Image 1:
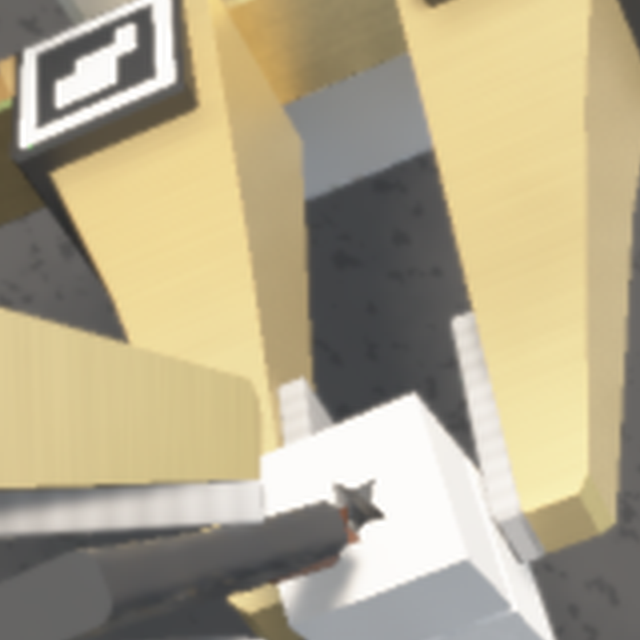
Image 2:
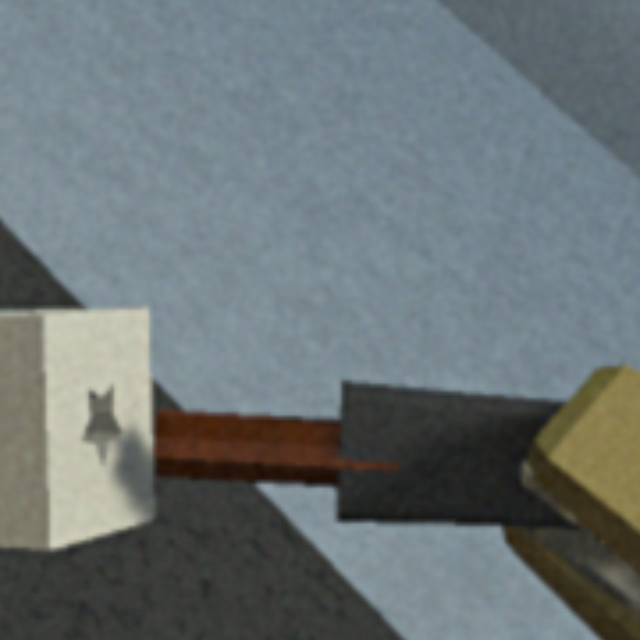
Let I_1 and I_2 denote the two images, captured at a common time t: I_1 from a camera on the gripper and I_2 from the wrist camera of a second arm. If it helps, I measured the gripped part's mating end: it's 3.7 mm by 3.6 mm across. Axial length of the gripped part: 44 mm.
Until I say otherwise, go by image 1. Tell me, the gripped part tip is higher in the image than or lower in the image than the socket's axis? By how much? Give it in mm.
Lower, 2 mm
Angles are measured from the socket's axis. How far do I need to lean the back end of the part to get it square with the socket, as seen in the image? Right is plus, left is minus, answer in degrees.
-2°
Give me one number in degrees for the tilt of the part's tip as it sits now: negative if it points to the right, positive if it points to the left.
+2°
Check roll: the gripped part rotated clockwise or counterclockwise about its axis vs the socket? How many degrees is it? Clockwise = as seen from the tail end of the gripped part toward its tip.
Counterclockwise, 1 degree
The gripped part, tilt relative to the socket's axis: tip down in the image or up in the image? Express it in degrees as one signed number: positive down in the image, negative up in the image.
-23
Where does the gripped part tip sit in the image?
(333, 533)
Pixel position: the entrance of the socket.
(352, 509)
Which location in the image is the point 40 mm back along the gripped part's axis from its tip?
(64, 604)
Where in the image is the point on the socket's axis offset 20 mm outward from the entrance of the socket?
(229, 388)
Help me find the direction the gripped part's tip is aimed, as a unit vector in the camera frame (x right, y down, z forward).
[0.28, -0.03, 0.96]
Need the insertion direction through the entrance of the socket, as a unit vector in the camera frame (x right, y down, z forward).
[0.34, 0.35, 0.87]
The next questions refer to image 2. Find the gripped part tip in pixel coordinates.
(155, 440)
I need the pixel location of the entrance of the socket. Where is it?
(101, 422)
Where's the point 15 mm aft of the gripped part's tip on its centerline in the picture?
(443, 457)
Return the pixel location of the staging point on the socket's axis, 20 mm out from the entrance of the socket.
(474, 430)
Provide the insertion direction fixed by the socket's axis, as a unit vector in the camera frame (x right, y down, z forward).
[-0.84, 0.01, 0.54]
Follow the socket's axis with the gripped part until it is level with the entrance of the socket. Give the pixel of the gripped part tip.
(120, 439)
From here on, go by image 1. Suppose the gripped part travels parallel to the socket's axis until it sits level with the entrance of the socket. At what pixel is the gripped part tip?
(345, 544)
